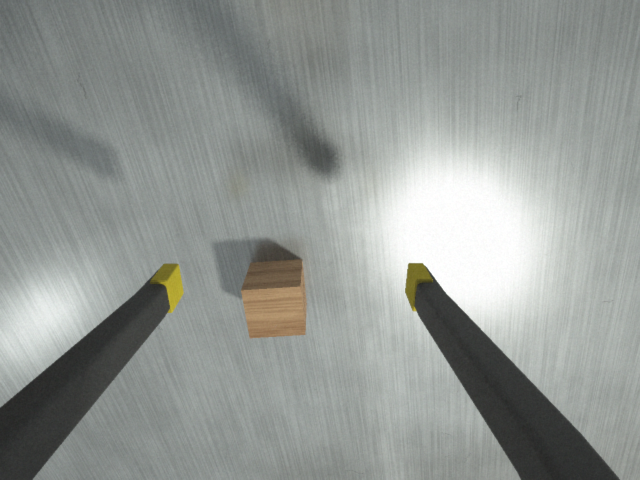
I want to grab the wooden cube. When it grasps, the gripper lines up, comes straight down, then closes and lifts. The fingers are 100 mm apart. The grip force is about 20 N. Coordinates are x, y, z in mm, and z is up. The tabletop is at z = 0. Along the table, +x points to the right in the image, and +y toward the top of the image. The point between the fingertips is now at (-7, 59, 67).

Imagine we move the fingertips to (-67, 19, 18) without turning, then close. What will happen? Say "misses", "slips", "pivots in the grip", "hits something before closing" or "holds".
hits something before closing

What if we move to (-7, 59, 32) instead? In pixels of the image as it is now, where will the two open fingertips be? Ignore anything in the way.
(202, 245) and (391, 244)

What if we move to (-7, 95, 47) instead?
(184, 189) and (403, 188)

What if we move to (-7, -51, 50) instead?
(217, 422) and (383, 421)

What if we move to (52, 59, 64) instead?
(313, 274) and (532, 273)
